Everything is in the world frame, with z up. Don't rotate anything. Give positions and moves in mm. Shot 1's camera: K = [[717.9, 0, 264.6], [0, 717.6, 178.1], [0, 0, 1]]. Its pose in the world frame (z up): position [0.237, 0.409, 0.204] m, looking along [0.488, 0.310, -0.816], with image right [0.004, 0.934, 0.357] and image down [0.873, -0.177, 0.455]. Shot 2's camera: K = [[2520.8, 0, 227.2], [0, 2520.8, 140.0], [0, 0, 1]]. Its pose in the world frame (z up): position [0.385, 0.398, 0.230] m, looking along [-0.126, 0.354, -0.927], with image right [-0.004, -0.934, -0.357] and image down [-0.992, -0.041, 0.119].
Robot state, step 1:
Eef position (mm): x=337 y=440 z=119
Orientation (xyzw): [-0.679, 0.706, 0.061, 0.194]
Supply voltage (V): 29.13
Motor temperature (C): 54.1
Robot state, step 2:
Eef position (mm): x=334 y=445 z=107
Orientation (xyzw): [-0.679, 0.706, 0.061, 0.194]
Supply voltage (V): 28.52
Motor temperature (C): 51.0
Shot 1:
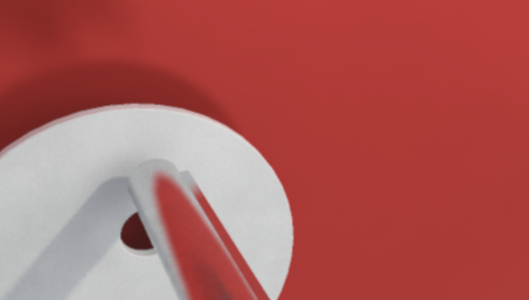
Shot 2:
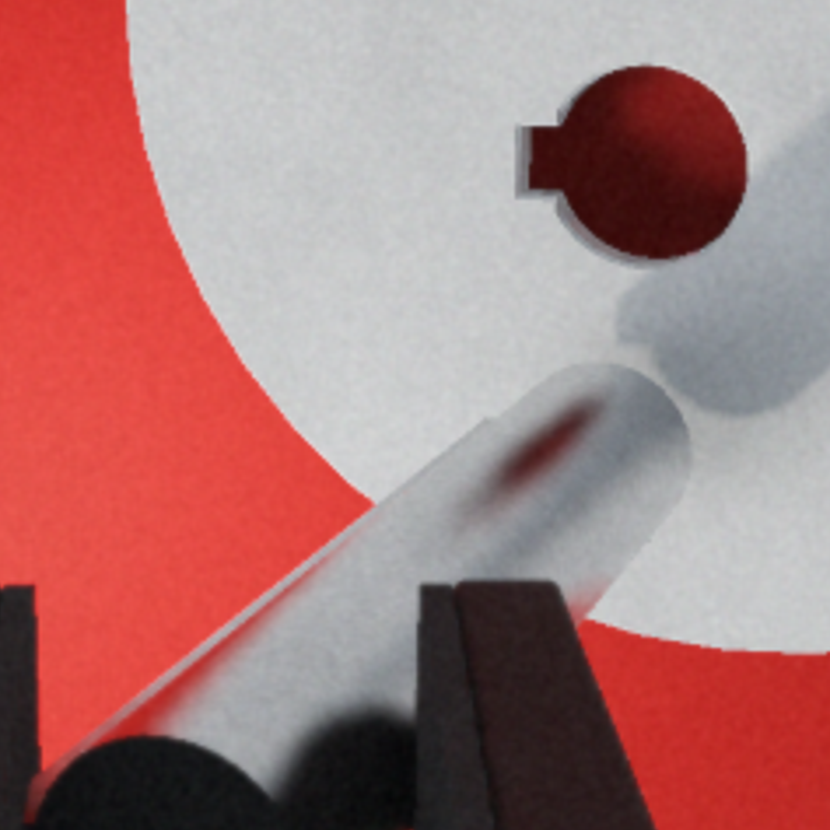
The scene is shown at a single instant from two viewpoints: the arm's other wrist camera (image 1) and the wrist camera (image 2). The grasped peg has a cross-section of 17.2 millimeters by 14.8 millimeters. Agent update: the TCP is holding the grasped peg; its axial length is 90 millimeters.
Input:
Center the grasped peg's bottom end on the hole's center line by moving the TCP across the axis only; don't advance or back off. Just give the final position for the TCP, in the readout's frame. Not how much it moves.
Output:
x=356 y=444 z=107

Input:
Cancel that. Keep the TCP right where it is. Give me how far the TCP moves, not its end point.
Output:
x=0 y=0 z=0

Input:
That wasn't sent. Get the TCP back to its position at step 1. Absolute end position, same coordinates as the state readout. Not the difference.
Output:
x=337 y=440 z=119
